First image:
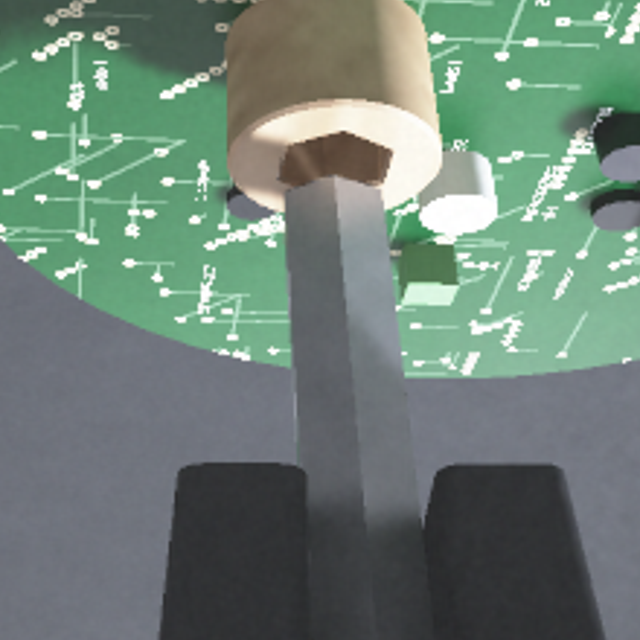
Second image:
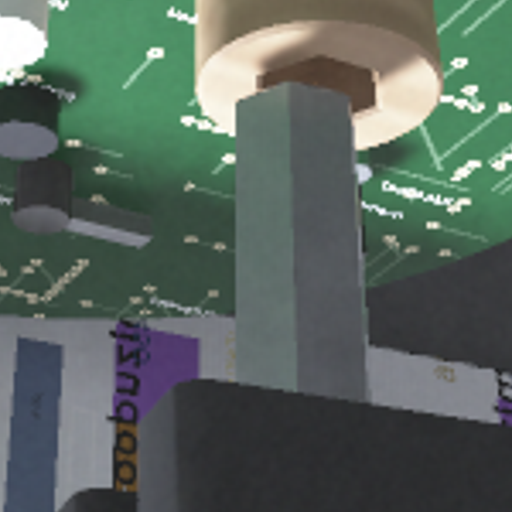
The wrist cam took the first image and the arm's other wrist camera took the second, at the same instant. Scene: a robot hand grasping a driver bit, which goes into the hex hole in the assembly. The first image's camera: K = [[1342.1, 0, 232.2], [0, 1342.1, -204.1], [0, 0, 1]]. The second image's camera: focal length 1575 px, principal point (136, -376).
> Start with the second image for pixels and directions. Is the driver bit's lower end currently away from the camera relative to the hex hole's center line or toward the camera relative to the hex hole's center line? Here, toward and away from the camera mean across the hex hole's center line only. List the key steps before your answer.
The second image: tip at (295, 108), hex hole at (319, 94)
The first image: tip at (331, 199), hex hole at (334, 165)
Let g be the gap along the axis, d the offset away from the second image's camera, and s the offset to the right in the second image
s ≈ -1.8 mm
In the second image it looks 0.9 mm out along the axis: 0.86 g + 0.51 d = 0.9
In the first image it looks -0.5 mm across the axis (right is positive): 0.93 d - 0.36 s = -0.5
Solving: g = 1.8 mm, d = -1.2 mm
=> Toward
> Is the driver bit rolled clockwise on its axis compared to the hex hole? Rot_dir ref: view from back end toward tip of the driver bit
No
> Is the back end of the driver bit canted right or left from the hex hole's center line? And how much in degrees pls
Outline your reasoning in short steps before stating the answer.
Tip at (295, 108)
10 mm back along its center line: (299, 244)
If it were straight, that would be at (302, 244)
The difference has a component of 3.0 px left
At about 15.01 px/mm, that's 3.0 / 15.01 = 0.2 mm
Its back end leans asin(0.2 / 10) = 1° that way, so its tip points right
=> 1° left
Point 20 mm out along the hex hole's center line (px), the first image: (353, 410)
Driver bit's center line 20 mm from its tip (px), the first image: (353, 450)
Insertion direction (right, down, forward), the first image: [-0.01, -0.68, 0.73]
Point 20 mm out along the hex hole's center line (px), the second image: (339, 377)
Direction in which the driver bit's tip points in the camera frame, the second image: [0.04, -0.69, 0.72]
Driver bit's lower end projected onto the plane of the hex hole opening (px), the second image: (294, 86)
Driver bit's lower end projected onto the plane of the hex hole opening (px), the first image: (329, 179)
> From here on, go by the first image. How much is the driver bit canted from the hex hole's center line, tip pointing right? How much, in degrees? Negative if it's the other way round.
-1
